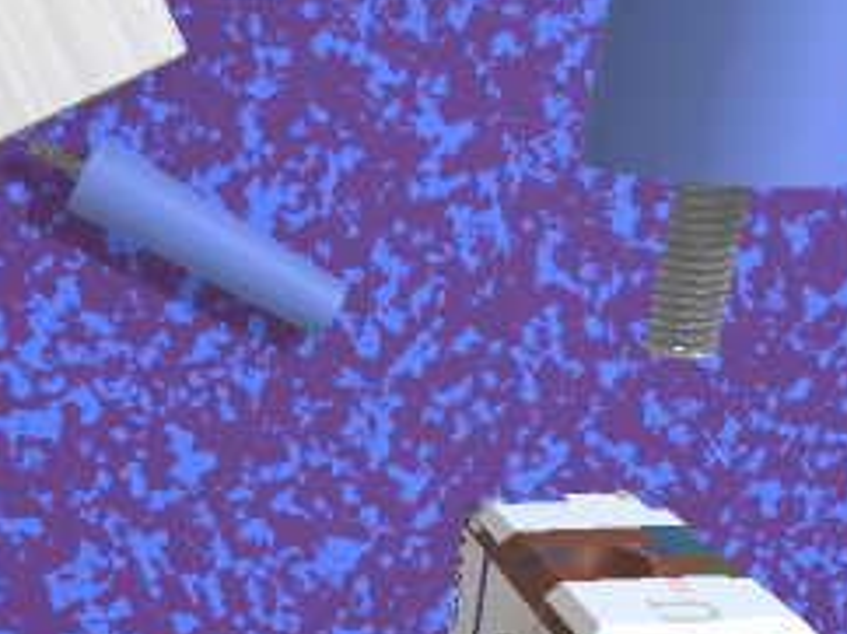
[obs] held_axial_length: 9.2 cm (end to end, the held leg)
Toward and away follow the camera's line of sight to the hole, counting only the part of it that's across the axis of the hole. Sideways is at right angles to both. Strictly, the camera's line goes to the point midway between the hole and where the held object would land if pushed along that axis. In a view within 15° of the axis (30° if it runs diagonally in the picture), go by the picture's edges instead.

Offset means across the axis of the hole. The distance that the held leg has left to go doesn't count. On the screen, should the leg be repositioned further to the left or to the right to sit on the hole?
It should be repositioned further to the left.

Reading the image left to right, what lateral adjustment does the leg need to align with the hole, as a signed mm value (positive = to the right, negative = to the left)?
-1.9 mm

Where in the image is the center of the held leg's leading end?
x=678, y=350

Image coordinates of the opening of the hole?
x=611, y=561

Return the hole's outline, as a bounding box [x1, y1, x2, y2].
[570, 544, 653, 578]

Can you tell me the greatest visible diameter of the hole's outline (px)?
84 px

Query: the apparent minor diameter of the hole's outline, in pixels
32 px

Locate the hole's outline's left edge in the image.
x=570, y=554

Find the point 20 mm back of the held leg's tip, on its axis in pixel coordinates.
x=732, y=88

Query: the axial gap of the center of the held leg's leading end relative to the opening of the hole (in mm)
19.8 mm

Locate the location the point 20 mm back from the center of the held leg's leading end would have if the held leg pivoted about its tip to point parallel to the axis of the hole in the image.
x=732, y=88

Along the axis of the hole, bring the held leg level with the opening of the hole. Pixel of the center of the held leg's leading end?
x=633, y=565
